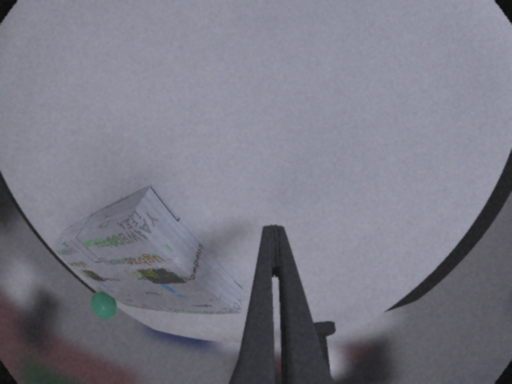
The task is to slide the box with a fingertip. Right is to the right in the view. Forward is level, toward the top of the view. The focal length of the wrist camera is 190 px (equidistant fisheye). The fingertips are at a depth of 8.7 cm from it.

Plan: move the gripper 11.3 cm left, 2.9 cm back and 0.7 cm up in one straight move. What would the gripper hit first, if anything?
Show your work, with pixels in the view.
Path of the gripper's tip: (272, 231) to (107, 254)
Height above the table: 1.4 cm to 2.1 cm
After 4.5 cm, a finger hits the box at (175, 264).
Answer: The box
